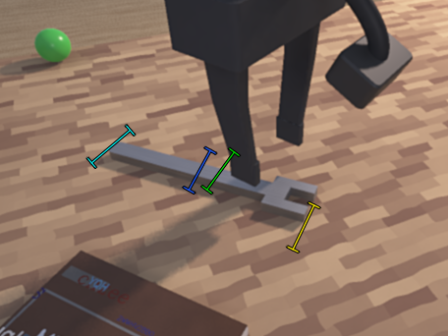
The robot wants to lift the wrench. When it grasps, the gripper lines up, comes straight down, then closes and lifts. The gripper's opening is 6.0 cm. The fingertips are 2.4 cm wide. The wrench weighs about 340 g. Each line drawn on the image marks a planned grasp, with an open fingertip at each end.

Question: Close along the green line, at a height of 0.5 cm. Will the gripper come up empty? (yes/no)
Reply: no
